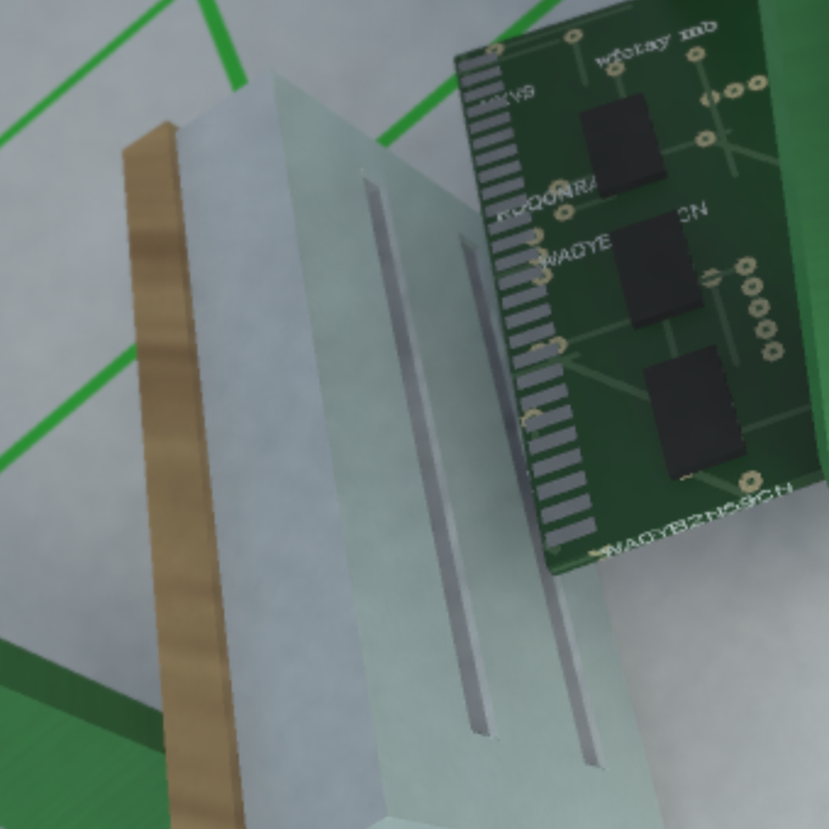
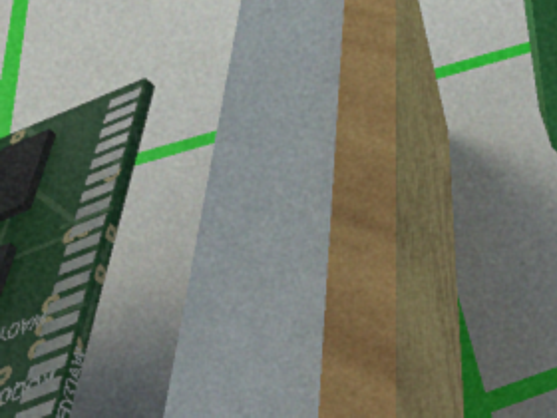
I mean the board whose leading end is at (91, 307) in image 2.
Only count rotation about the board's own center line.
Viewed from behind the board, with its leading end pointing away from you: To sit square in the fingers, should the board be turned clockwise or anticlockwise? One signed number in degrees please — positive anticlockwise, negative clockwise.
-2
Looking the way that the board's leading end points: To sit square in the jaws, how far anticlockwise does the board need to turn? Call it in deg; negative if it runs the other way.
-2
